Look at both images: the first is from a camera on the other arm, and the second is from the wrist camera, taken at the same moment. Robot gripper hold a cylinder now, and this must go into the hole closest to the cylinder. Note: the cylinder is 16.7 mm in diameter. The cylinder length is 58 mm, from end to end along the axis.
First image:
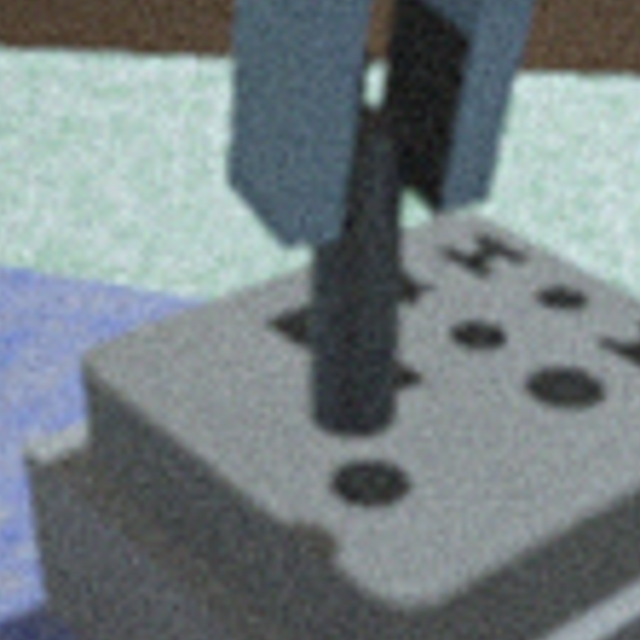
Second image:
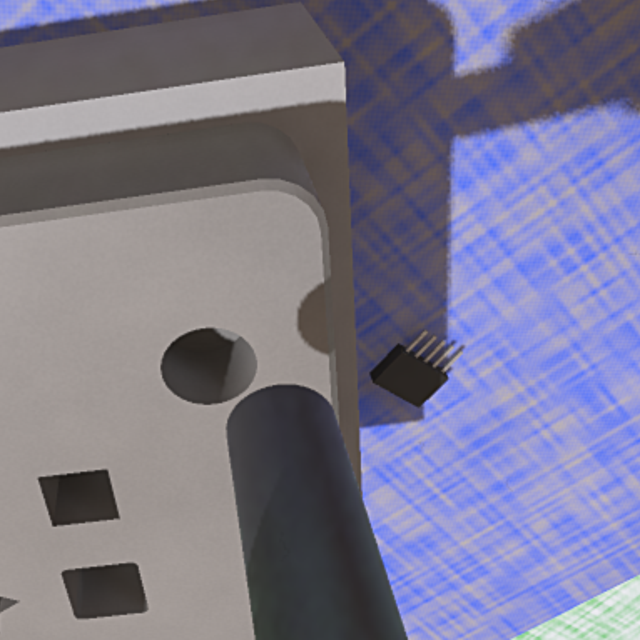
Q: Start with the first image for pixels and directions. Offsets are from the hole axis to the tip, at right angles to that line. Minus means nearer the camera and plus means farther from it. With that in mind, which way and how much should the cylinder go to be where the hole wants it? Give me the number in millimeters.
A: +11.0 mm
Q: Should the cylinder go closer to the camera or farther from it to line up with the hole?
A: Farther
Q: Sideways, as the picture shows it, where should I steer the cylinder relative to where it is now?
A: Further right
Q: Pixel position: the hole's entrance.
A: [369, 483]
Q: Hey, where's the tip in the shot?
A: [353, 414]
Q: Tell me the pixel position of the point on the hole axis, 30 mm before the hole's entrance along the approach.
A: [375, 357]
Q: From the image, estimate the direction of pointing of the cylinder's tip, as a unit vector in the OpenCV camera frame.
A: [-0.03, 0.77, 0.64]
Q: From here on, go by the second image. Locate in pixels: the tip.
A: [281, 427]
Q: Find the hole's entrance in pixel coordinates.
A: [208, 367]
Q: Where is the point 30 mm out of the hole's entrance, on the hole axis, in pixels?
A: [221, 492]
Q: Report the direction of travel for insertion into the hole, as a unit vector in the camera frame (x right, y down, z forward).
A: [-0.02, -0.48, 0.87]
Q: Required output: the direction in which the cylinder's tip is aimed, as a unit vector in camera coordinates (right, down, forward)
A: [-0.03, -0.48, 0.88]
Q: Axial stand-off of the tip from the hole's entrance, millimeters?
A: 24.0 mm
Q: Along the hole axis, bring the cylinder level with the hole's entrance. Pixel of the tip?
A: [262, 334]
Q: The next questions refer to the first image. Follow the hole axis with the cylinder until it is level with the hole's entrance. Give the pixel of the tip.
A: [349, 515]
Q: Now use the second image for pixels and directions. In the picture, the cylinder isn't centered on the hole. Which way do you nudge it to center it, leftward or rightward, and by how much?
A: Leftward, 10.2 mm
